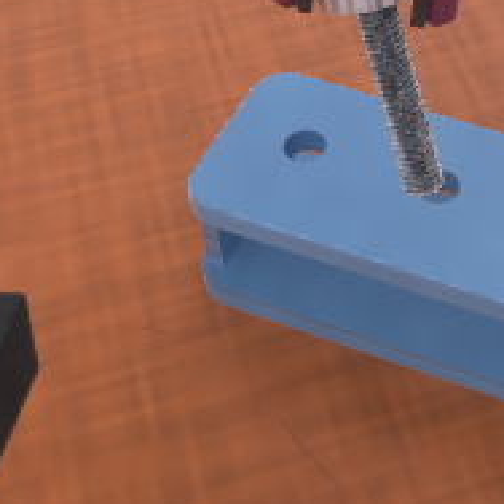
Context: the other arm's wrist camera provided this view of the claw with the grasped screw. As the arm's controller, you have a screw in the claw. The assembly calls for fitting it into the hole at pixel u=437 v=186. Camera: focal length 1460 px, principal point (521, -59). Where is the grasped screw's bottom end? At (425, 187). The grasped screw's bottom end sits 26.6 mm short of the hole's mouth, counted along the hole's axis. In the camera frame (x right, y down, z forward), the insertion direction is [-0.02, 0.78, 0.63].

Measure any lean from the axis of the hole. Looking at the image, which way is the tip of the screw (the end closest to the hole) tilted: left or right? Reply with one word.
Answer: right

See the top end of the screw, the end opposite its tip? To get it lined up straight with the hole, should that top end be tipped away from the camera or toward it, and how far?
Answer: Toward the camera, 22 degrees.

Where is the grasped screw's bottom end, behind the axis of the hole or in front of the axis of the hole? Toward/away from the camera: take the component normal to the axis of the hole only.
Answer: In front

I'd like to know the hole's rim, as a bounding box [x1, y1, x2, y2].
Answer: [415, 169, 460, 203]

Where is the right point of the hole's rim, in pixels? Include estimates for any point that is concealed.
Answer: (460, 185)

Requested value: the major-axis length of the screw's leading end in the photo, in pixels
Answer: 41

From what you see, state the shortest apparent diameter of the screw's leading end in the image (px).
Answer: 18

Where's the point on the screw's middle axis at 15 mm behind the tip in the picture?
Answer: (398, 91)

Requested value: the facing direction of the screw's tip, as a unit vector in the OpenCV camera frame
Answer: [0.22, 0.93, 0.31]

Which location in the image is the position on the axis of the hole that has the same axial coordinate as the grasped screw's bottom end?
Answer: (435, 70)

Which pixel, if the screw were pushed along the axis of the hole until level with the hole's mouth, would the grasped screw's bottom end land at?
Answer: (428, 304)
